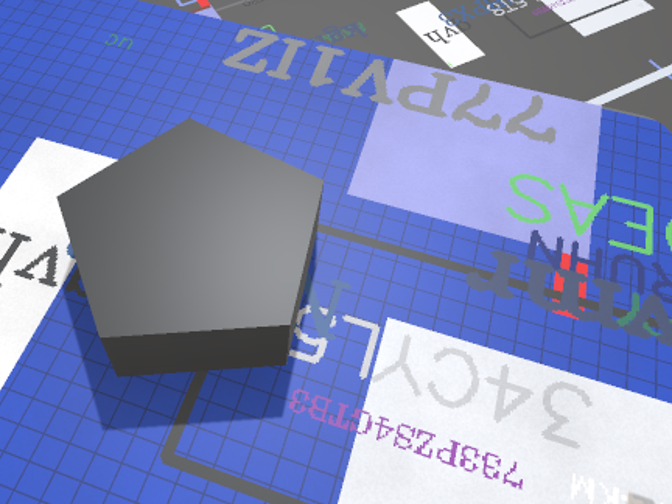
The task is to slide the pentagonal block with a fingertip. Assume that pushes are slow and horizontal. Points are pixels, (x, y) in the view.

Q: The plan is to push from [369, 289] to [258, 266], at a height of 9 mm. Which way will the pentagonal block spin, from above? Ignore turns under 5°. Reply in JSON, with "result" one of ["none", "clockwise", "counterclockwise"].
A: {"result": "none"}
